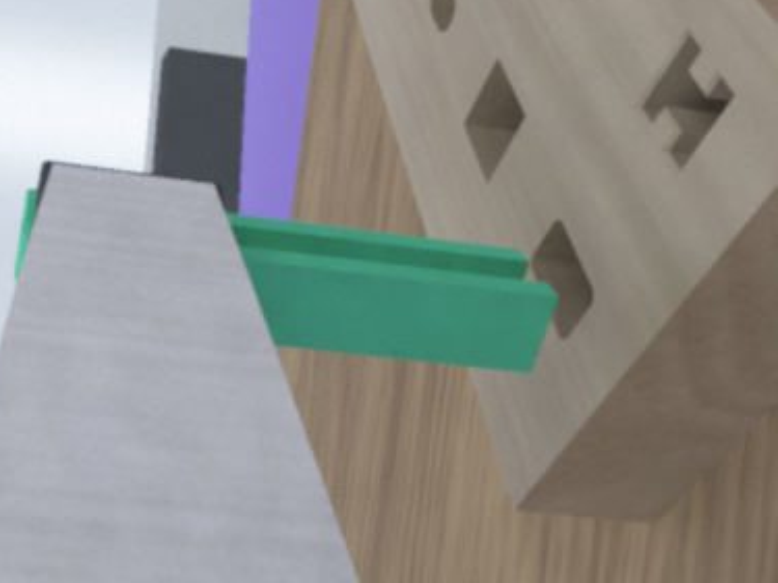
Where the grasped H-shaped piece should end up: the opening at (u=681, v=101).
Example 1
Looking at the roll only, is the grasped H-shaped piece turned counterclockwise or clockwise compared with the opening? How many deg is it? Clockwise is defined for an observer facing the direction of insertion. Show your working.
Across its leading end, its midline runs from (513, 346) to (540, 272)
Matched to the opening, that would run from (508, 337) to (545, 281)
So it's rolled about 18° counterclockwise
Final answer: 18° counterclockwise

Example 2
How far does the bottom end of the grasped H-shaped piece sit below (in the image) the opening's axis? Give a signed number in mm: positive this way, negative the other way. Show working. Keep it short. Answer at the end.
Leading end at (526, 310), opening at (681, 101)
Gap along the axis ≈ 8.3 mm
Pushed straight in, it lands at (590, 317)
Its miss has a component of 226.5 px down in the image
Scale that way ≈ 8.53 px/mm
Offset = 226.5 / 8.53 = 26.6 mm
Final answer: +26.6

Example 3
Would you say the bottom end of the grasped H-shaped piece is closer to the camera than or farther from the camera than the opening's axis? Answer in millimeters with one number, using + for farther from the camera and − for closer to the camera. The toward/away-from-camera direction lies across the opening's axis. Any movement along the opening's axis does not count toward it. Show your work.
Leading end at (526, 310), opening at (681, 101)
Gap along the axis ≈ 8.3 mm
Pushed straight in, it lands at (590, 317)
Its miss has a component of 68.5 px farther from the camera
Scale that way ≈ 5.25 px/mm
Offset = 68.5 / 5.25 = 13.0 mm
Final answer: +13.0

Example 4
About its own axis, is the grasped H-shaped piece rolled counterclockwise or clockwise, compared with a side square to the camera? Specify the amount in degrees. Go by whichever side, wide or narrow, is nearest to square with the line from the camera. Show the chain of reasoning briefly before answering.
Across its leading end, its midline runs from (513, 346) to (540, 272)
Square to the camera, that would run from (524, 355) to (528, 265)
So it's rolled about 30° clockwise
Final answer: 30° clockwise

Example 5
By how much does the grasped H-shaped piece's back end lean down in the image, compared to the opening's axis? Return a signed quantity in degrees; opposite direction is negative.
0

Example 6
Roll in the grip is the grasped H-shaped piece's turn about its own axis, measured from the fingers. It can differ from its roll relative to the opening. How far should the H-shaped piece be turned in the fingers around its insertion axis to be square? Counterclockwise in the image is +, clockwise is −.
-18°
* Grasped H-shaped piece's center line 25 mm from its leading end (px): (330, 287)
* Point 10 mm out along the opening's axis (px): (598, 88)
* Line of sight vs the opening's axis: 55°
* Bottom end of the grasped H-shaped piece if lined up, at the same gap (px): (612, 90)
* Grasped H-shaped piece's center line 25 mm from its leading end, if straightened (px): (329, 286)
